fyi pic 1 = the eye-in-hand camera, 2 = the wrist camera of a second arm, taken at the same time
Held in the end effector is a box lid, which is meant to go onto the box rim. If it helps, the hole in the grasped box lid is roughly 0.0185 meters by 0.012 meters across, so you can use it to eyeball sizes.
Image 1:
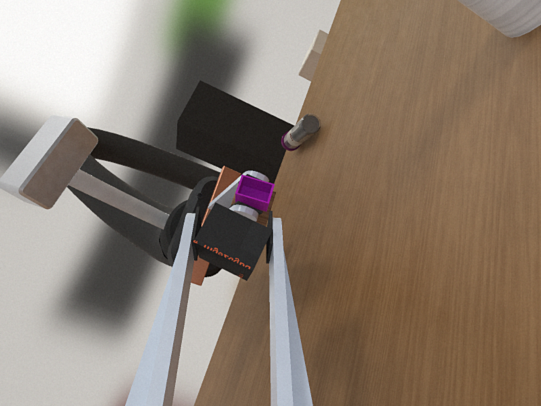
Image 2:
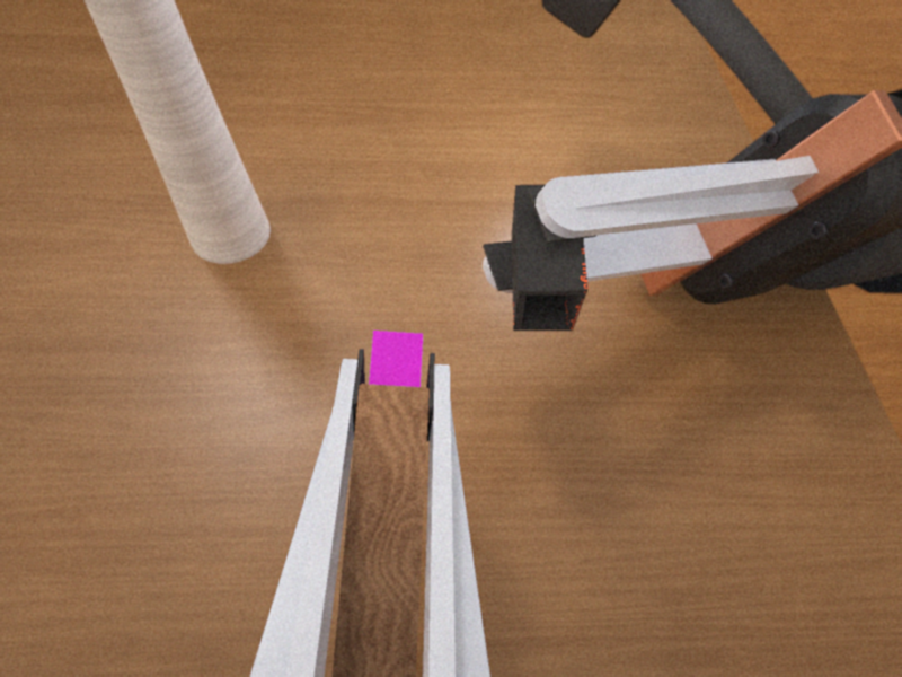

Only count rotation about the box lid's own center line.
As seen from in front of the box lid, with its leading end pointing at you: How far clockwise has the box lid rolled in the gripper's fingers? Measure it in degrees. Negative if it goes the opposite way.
-23
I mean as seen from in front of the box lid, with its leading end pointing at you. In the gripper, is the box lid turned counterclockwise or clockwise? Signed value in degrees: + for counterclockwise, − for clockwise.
23
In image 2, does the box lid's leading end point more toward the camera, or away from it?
Toward
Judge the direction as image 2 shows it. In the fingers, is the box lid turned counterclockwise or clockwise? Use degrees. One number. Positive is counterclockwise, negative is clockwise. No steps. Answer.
23
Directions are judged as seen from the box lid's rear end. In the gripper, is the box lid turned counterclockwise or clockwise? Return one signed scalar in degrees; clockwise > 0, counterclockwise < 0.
23
